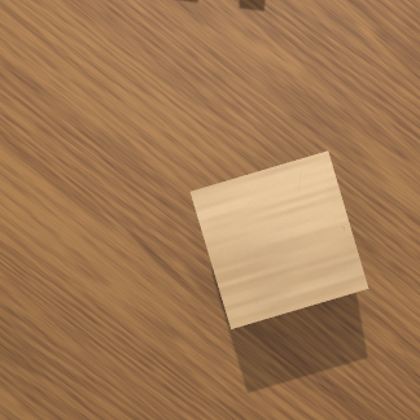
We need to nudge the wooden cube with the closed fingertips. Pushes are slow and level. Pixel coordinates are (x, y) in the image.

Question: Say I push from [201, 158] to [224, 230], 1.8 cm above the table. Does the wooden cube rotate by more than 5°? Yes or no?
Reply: Yes
